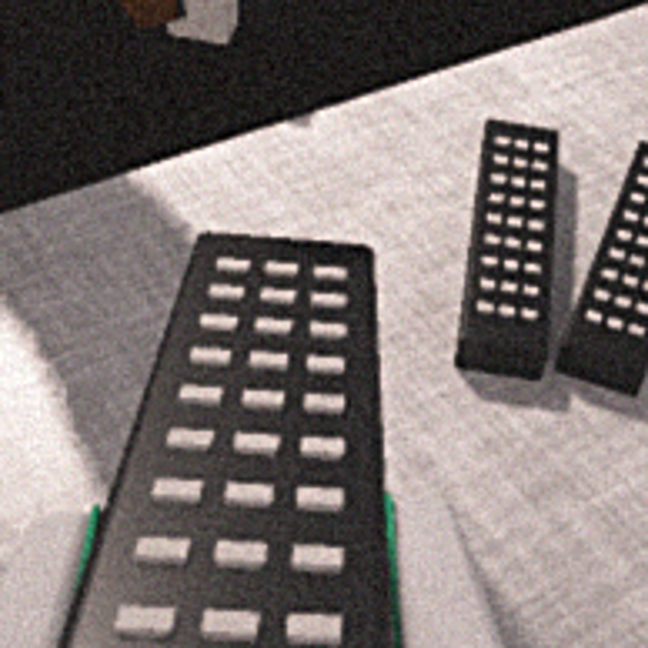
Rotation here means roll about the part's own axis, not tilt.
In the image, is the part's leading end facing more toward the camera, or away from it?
away
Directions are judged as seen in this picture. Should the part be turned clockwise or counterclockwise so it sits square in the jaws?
counterclockwise
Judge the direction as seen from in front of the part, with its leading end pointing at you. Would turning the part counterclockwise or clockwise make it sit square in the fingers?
clockwise
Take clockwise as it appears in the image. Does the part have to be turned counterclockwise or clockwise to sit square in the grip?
counterclockwise
